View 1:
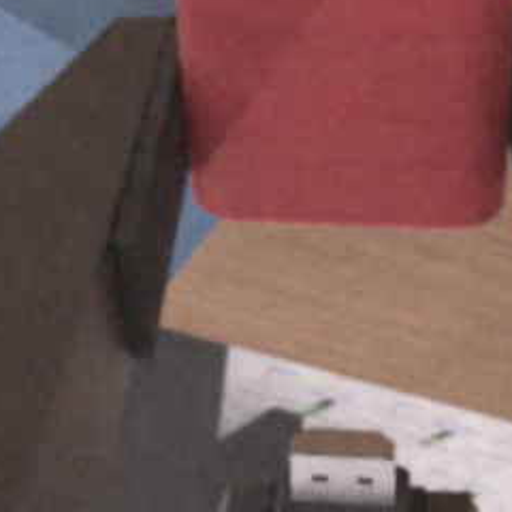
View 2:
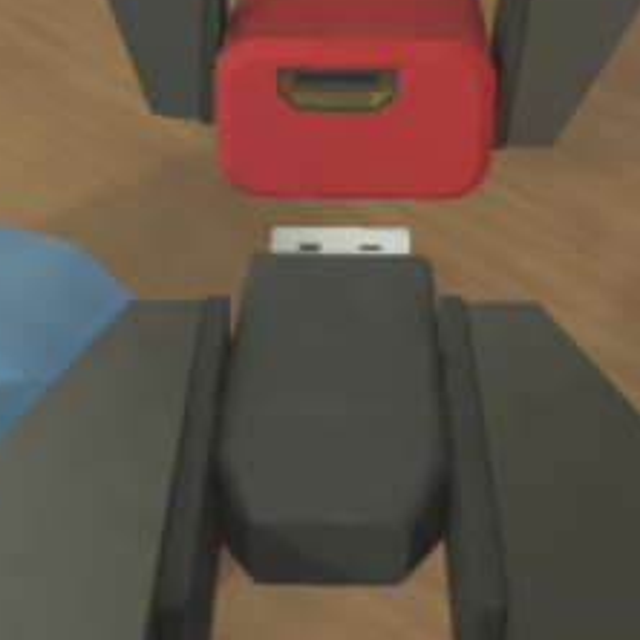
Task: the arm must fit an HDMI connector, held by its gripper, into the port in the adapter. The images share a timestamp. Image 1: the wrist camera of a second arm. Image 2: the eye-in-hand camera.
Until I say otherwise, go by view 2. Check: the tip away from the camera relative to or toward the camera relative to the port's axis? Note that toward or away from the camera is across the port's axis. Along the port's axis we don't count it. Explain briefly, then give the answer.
View 2: tip at x=340, y=245, port at x=336, y=89
View 1: tip at x=343, y=441, port at x=328, y=200
Let g be the gap along the axis, d the offset away from view 2's camera, and s the offset to the right in view 2
s ≈ 1.4 mm
In view 2 it looks 16.3 mm out along the axis: 0.42 g + 0.91 d - 0.01 s = 16.3
In view 1 it looks 31.2 mm out along the axis: 0.76 g - 0.65 d + 0.05 s = 31.2
Solving: g = 40.4 mm, d = -0.7 mm
So: toward

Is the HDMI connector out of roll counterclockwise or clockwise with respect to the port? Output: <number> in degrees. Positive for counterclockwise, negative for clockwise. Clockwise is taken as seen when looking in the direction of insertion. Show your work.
Across its tip, its midline runs from x=274, y=244 to x=407, y=246
Matched to the port, that would run from x=274, y=244 to x=407, y=246
So it's rolled about 0°
So: 0

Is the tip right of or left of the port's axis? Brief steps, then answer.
Tip at x=340, y=245, port at x=336, y=89
Gap along the axis ≈ 40.3 mm
Pushed straight in, it lands at x=347, y=85
Its miss has a component of 10.7 px right
Scale that way ≈ 7.57 px/mm
Offset = 10.7 / 7.57 = 1.4 mm
So: right

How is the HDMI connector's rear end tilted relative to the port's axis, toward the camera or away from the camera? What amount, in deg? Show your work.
Tip at x=340, y=245
30 mm back along its center line: x=333, y=423
If it were straight, that would be at x=333, y=431
The difference has a component of 8.3 px toward the camera
At about 9.52 px/mm, that's 8.3 / 9.52 = 0.9 mm
Its rear end leans asin(0.9 / 30) = 2° that way, so its tip points away from the camera
So: toward, 2°

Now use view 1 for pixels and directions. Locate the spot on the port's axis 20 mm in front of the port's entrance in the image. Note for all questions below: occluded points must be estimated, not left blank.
x=331, y=324

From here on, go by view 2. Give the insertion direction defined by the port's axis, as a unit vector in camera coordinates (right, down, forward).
[0.00, -0.41, 0.91]

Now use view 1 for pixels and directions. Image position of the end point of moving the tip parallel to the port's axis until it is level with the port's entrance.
x=339, y=204
